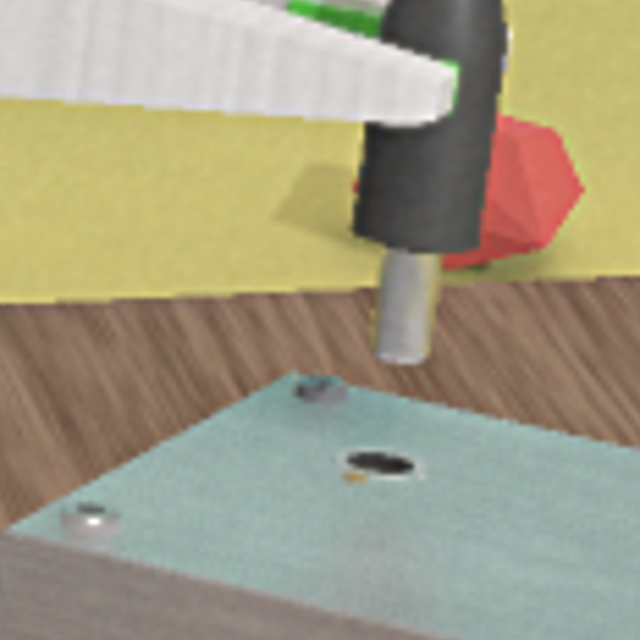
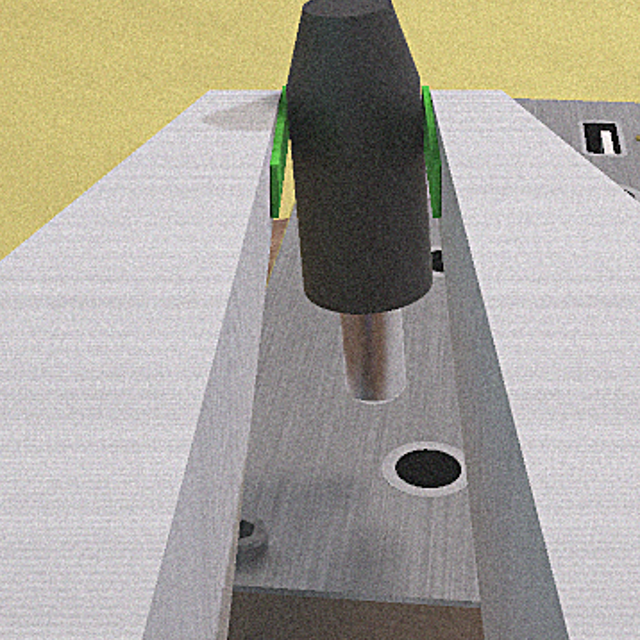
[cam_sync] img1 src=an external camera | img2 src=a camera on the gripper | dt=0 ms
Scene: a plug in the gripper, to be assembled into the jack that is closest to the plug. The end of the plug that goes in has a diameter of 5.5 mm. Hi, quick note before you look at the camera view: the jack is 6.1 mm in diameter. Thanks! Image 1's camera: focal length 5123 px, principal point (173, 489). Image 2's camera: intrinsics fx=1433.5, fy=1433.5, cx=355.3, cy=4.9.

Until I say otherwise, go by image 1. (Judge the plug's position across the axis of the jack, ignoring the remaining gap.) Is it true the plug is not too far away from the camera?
No

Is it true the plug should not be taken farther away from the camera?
Yes

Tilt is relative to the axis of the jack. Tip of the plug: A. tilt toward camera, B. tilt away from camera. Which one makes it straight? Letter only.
B
